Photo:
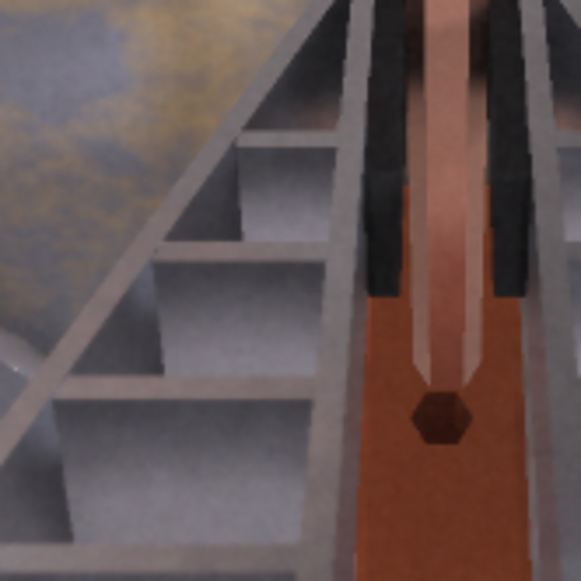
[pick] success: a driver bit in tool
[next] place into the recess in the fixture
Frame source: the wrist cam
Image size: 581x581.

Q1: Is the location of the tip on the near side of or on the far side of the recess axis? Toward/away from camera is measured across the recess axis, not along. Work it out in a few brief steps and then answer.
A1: Tip at (446, 364), recess at (441, 418)
Gap along the axis ≈ 17.3 mm
Pushed straight in, it lands at (441, 444)
Its miss has a component of 26.4 px to the near side
Scale that way ≈ 9.4 px/mm
Offset = 26.4 / 9.4 = 2.8 mm
Answer: Near side
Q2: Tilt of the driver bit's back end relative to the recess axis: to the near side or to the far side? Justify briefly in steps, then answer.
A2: If it were straight, the driver bit would be seen about 27° from end-on
It's seen about 31° from end-on
Its back end leans 31 - 27 = 4° to the far side, so its tip points to the near side
Answer: Far side
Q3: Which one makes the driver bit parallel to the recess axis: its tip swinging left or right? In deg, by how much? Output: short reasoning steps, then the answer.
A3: Tip at (446, 364)
30 mm back along its center line: (446, 166)
If it were straight, that would be at (459, 189)
The difference has a component of 14.7 px left
At about 12.8 px/mm, that's 14.7 / 12.8 = 1.1 mm
Its back end leans asin(1.1 / 30) = 2° that way, so its tip points right
Answer: Left, 2 deg
